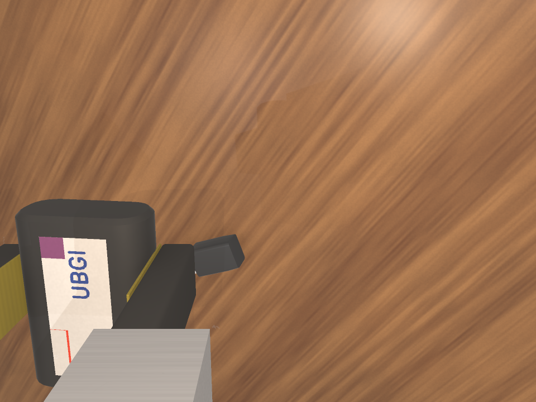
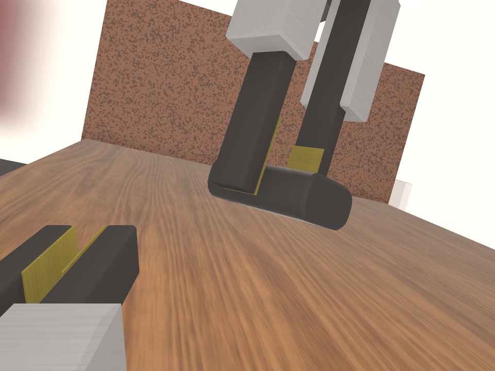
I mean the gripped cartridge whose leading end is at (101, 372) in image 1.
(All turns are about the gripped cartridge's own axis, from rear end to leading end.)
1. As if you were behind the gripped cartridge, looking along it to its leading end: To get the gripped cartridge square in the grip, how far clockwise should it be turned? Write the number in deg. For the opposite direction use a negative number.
-4

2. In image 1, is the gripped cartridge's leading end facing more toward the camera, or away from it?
away

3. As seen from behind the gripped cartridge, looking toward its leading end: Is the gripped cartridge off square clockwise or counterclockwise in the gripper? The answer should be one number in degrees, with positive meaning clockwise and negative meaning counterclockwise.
4
